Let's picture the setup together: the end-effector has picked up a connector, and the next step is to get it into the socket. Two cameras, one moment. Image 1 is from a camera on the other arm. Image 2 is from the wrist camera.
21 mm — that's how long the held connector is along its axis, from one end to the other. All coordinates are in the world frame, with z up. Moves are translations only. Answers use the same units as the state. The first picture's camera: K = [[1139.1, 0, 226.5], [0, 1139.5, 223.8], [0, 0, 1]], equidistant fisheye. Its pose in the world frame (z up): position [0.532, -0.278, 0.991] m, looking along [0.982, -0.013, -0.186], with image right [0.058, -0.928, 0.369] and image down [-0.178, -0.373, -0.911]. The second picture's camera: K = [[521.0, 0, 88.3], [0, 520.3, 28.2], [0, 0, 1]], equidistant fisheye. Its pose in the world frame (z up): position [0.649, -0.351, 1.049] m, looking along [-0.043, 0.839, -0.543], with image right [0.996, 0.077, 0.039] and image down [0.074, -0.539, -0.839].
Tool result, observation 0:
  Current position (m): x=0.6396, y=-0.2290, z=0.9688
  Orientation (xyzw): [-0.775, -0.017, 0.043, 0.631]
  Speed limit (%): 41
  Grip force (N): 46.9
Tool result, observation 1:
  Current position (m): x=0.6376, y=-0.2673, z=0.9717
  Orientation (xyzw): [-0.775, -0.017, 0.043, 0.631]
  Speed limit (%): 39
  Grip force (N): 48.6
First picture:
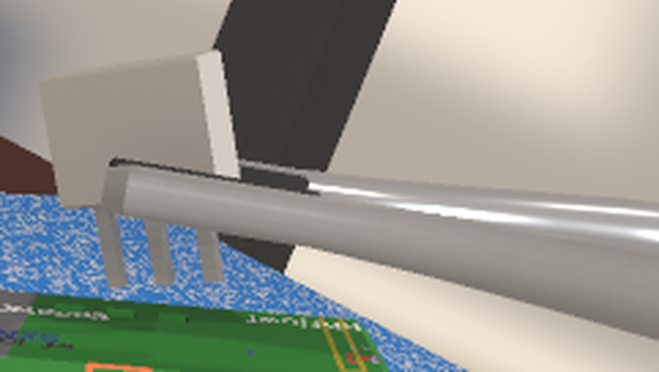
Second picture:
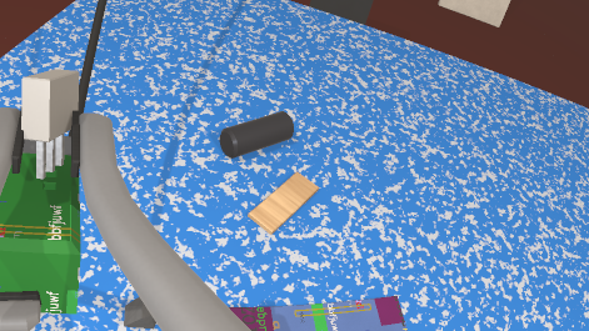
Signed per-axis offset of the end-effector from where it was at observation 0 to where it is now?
x=-0.0020, y=-0.0383, z=0.0029
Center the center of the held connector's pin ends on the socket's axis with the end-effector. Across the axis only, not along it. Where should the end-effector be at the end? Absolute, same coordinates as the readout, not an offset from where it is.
x=0.6371, y=-0.2635, z=0.9706
